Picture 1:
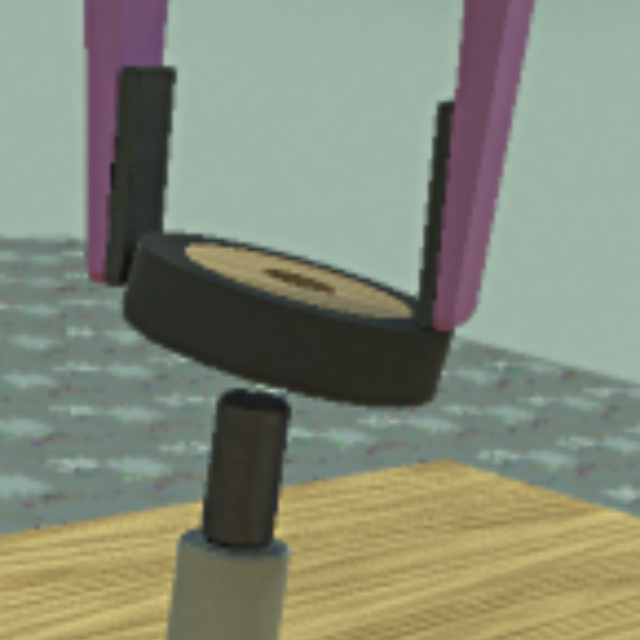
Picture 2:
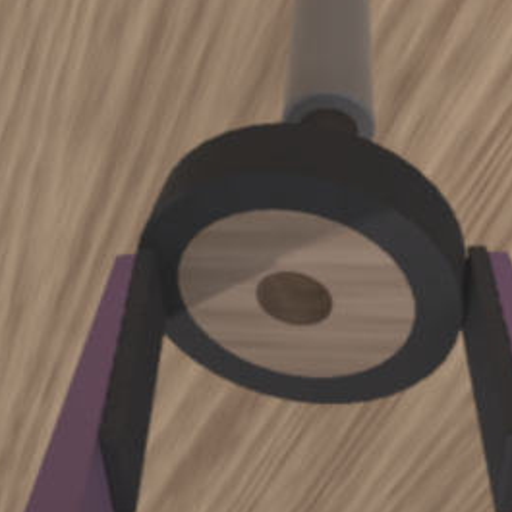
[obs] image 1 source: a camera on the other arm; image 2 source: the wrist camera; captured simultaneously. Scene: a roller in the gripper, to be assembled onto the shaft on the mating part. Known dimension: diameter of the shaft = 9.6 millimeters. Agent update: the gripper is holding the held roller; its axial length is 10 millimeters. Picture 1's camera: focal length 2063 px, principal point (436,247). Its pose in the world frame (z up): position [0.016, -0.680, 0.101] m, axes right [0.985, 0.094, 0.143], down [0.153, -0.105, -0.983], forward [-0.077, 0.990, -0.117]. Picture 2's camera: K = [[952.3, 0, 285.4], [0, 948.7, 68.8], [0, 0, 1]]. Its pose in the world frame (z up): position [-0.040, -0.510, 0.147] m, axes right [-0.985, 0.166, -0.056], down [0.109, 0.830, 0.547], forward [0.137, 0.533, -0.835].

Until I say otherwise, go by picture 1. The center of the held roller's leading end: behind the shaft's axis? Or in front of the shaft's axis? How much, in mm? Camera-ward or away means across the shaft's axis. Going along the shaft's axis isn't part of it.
In front, 0.5 mm
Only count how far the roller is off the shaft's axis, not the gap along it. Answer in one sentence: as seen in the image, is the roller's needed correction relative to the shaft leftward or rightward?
Its needed correction is leftward.
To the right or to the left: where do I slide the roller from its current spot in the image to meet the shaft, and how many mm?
To the left, 2.1 mm
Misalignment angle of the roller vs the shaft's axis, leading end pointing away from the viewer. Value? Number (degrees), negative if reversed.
1
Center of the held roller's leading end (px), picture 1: (277,355)
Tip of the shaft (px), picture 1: (255,396)
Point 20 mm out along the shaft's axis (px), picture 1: (276,242)
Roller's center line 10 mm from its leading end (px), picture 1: (298,281)
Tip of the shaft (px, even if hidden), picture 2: (324,213)
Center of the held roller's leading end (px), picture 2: (308,242)
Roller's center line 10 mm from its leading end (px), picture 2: (294,298)
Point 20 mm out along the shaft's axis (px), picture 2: (321,324)
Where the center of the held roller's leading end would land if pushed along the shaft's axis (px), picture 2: (309,213)
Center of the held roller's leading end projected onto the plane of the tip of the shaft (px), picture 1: (271,399)
